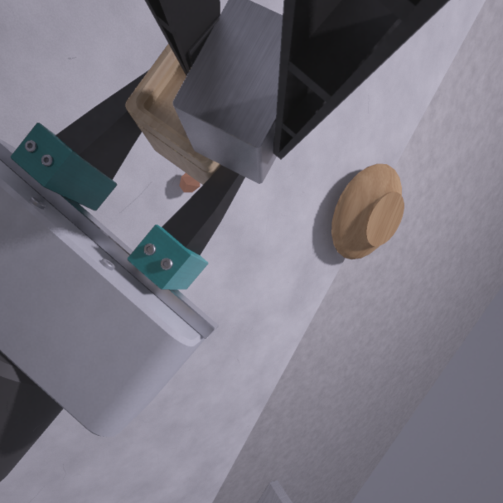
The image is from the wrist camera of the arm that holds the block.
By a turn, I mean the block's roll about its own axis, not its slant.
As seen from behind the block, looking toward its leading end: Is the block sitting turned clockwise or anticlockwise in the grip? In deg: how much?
12 degrees anticlockwise

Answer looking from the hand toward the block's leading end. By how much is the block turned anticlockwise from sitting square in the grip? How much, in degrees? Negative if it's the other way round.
12

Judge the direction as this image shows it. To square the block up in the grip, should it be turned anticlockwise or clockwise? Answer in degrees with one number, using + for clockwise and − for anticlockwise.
12

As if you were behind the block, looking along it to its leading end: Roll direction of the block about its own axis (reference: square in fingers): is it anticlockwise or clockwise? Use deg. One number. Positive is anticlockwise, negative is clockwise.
12
